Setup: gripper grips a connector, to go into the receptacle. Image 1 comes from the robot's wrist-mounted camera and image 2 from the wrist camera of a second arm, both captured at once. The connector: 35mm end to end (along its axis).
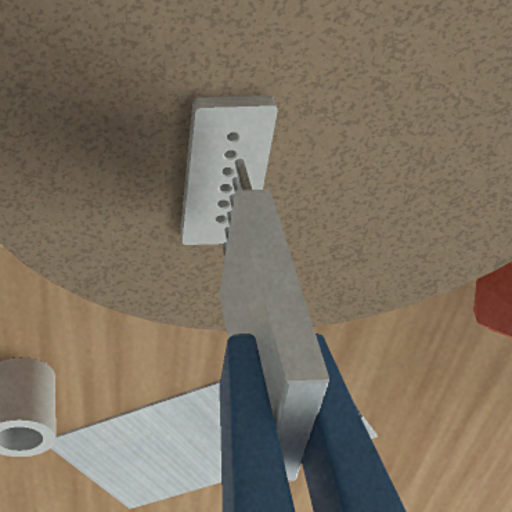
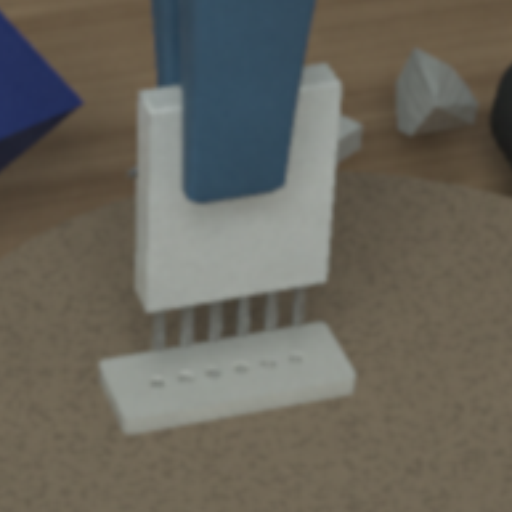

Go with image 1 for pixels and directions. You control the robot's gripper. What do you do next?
It's lined up and straight, so guide it straight in.
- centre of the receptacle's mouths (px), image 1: [226, 180]
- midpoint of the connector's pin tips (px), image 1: [232, 205]
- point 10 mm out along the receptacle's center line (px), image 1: [238, 231]
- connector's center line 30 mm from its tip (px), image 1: [281, 394]
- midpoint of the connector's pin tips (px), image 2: [228, 335]
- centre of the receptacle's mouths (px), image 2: [227, 369]
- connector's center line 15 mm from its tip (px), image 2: [233, 233]
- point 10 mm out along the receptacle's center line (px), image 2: [230, 303]
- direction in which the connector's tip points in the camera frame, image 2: [0.00, 0.81, 0.58]
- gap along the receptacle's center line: 5.1 mm
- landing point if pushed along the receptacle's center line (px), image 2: [227, 369]
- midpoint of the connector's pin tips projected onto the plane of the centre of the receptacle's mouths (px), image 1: [226, 180]
